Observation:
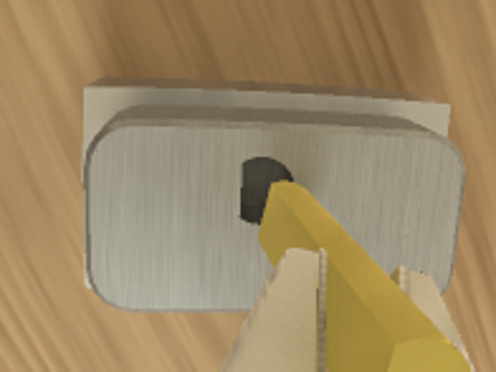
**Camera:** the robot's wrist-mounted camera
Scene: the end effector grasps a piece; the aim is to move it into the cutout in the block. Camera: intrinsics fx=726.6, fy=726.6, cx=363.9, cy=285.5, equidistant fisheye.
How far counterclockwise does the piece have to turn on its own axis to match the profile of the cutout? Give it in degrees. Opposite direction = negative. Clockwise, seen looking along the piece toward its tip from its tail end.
11
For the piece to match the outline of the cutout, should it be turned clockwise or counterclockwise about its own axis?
counterclockwise
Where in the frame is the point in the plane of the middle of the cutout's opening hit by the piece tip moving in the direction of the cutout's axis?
(281, 211)
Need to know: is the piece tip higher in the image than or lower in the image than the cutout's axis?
lower
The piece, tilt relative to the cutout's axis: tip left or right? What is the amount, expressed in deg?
left, 3°
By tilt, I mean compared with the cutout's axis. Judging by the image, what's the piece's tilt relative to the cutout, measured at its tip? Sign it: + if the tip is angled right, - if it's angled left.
-3°
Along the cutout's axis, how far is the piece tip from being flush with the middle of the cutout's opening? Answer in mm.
Can't tell exactly from nearly end-on: roughly 0 to 16 mm. A side view would help.
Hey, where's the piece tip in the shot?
(283, 214)
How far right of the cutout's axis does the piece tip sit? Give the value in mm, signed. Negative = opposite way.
4.6
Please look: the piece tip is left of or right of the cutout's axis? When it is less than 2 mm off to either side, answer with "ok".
right
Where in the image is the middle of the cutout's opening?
(260, 191)
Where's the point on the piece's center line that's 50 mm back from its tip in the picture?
(338, 292)
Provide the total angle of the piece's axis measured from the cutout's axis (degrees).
3°
